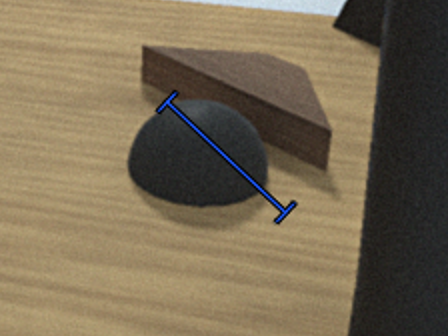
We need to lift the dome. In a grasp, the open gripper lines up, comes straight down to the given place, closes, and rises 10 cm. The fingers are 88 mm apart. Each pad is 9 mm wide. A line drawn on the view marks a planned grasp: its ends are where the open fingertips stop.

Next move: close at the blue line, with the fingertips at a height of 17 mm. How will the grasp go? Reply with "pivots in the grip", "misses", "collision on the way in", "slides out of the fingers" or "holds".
slides out of the fingers
